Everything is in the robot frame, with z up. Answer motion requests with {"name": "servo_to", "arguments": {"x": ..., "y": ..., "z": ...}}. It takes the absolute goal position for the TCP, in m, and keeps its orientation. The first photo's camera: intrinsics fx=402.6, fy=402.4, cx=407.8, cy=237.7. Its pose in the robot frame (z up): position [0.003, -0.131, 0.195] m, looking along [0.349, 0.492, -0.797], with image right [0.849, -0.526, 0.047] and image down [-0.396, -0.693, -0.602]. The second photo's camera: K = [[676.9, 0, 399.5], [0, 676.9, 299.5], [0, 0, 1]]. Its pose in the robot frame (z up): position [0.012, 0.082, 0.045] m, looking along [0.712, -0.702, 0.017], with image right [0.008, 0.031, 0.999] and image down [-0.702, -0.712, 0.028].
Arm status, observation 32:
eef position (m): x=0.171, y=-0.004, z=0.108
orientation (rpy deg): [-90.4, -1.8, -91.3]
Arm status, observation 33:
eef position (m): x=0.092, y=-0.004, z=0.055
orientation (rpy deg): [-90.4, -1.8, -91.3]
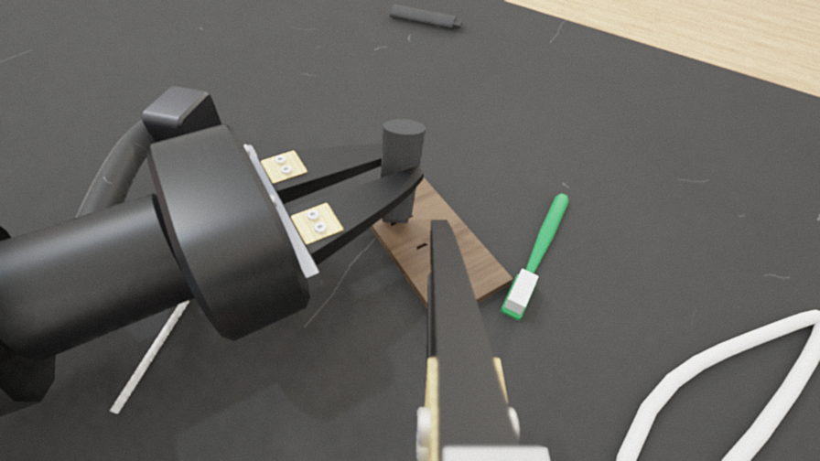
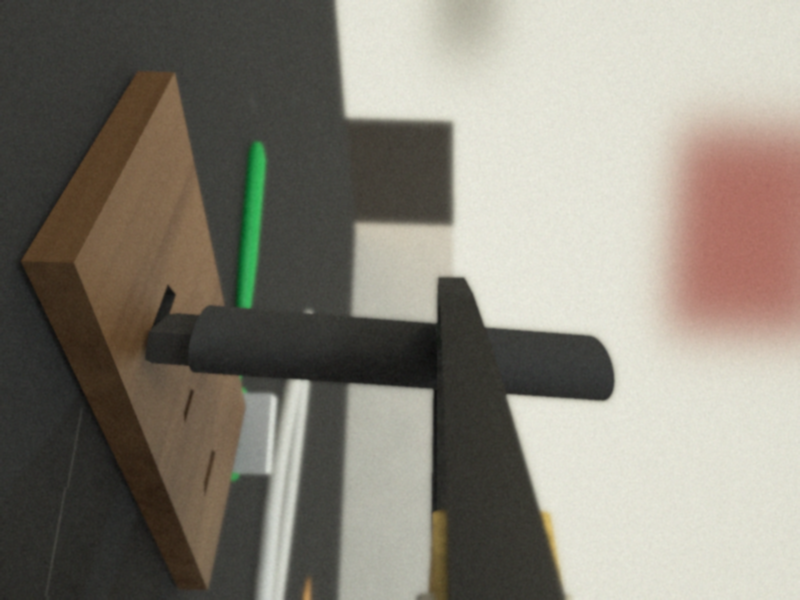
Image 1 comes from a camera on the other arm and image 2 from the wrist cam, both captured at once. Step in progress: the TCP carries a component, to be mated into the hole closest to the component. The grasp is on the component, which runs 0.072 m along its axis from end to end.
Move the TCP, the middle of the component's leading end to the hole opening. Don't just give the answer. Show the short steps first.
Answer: Now at x=0.092, y=-0.004, z=0.055
Move by x=0.004, y=0.000, z=-0.001
x: 0.092 + 0.004 = 0.096
y: -0.004 + 0.000 = -0.004
z: 0.055 - 0.001 = 0.054
=> {"name": "servo_to", "arguments": {"x": 0.096, "y": -0.004, "z": 0.054}}

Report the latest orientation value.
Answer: [-90.4, -1.8, -91.3]

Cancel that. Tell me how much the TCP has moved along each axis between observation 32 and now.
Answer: x=-0.079, y=0.000, z=-0.053

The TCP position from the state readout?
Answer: x=0.092, y=-0.004, z=0.055
